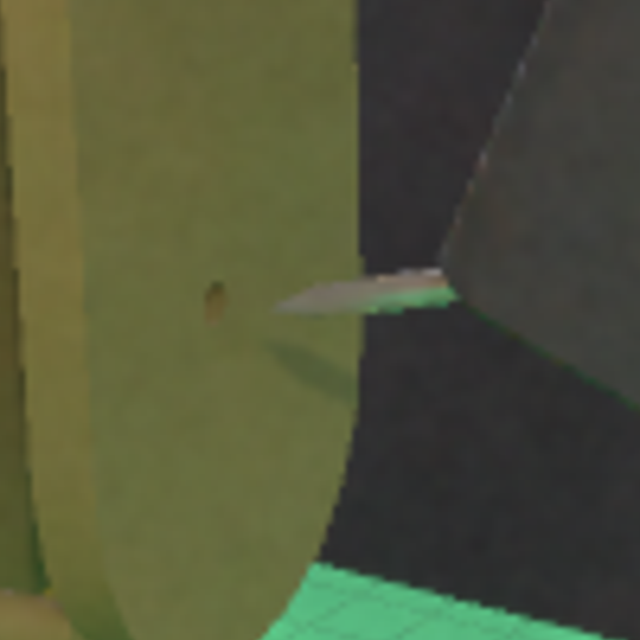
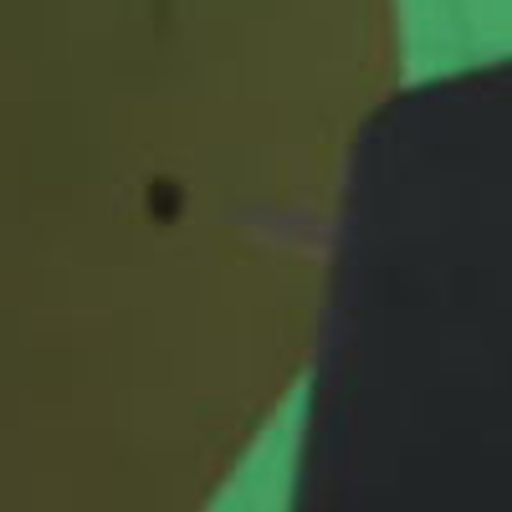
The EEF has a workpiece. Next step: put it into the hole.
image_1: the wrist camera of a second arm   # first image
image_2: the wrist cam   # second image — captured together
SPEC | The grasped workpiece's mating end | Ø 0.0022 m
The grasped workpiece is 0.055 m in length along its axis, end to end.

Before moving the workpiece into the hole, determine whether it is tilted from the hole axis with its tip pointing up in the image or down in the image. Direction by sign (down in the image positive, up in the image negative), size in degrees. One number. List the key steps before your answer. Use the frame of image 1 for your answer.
Tip at (273, 308)
10 mm back along its center line: (405, 290)
If it were straight, that would be at (409, 327)
The difference has a component of 36.0 px up in the image
At about 15.56 px/mm, that's 36.0 / 15.56 = 2.3 mm
Its back end leans asin(2.3 / 10) = 13° that way, so its tip points down in the image
So: +13
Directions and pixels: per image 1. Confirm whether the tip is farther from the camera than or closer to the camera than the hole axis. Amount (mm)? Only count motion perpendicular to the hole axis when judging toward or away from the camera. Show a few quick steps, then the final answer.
Image 1: tip at (273, 308), hole at (215, 304)
Image 2: tip at (228, 207), hole at (165, 197)
Let g be the gap along the axis, d the offset away from image 1's camera, and s the offset downward in image 1
s ≈ -0.2 mm
In image 1 it looks 3.9 mm out along the axis: 0.88 g + 0.48 d = 3.9
In image 2 it looks 0.4 mm across the axis (down is positive): -0.95 d - 0.33 s = 0.4
Solving: g = 4.6 mm, d = -0.4 mm
So: closer, 0.4 mm
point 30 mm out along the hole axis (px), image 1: (635, 362)
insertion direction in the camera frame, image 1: [-0.87, -0.15, 0.47]
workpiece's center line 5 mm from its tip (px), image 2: (288, 224)
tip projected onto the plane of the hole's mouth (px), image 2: (163, 205)
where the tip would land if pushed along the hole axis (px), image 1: (213, 300)
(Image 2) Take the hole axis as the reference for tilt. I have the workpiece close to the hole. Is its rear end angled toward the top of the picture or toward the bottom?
Bottom
